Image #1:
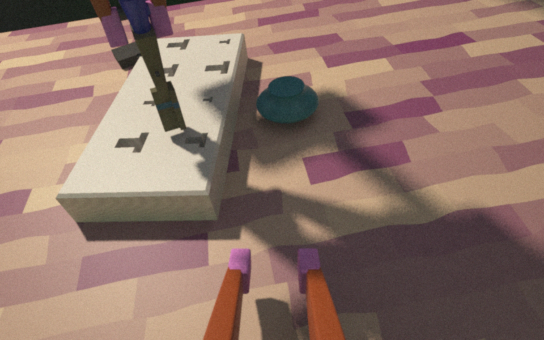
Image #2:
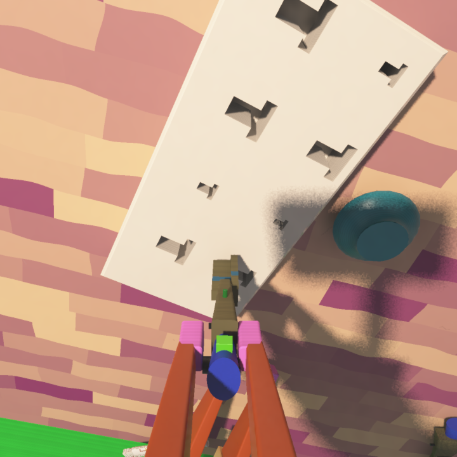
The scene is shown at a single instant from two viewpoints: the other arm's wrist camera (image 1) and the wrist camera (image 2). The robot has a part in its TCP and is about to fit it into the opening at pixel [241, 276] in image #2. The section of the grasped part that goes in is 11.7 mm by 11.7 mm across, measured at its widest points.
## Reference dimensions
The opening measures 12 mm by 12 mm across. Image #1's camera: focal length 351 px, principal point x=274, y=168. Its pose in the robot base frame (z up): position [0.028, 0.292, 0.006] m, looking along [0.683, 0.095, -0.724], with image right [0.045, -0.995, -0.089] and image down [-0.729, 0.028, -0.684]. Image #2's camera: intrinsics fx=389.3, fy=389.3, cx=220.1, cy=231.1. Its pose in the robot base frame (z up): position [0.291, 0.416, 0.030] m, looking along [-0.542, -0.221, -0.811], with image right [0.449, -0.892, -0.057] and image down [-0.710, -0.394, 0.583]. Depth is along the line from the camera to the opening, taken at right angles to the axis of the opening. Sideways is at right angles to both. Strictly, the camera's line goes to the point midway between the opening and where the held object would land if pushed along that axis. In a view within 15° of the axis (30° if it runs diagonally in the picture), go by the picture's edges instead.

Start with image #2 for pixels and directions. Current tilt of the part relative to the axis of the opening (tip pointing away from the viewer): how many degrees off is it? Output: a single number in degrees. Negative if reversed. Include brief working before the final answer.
If it were straight, the part would be seen about 41° from end-on
It's seen about 35° from end-on
Its tail end leans 41 - 35 = 6° toward the viewer, so its tip points away from the viewer
=> 6
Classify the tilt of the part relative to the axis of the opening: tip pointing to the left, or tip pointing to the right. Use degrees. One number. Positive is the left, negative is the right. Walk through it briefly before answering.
Tip at x=225, y=264
50 mm back along its center line: x=224, y=339
If it were straight, that would be at x=219, y=348
The difference has a component of 4.8 px to the right
At about 2.6 px/mm, that's 4.8 / 2.6 = 1.8 mm
Its tail end leans asin(1.8 / 50) = 2° that way, so its tip points to the left
=> 2
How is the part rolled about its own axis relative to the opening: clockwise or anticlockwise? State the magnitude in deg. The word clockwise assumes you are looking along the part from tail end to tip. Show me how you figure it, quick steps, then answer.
Across its tip, its midline runs from x=213, y=264 to x=236, y=264
Matched to the opening, that would run from x=215, y=259 to x=235, y=268
So it's rolled about 26° anticlockwise
=> 26 degrees anticlockwise
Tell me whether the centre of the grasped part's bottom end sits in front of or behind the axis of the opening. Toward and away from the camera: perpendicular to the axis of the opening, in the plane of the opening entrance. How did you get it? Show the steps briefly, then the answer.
Image #2: tip at x=225, y=264, opening at x=241, y=276
Image #1: tip at x=174, y=127, opening at x=195, y=140
Let g be the gap along the axis, d the offset away from image #2's camera, and s the offset to the right in image #2
s ≈ -8.3 mm
In image #2 it looks -5.5 mm out along the axis: 0.67 g + 0.74 d + 0.02 s = -5.5
In image #1 it looks 10.5 mm out along the axis: 0.77 g - 0.63 d + 0.03 s = 10.5
Solving: g = 4.6 mm, d = -11.4 mm
=> in front
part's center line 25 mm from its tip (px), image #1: x=161, y=86
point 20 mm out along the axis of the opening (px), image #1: x=186, y=111
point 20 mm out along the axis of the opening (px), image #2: x=240, y=304
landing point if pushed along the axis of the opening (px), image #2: x=225, y=258
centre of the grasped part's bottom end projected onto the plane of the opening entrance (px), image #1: x=177, y=133
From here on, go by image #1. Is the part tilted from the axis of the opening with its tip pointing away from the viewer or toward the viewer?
toward
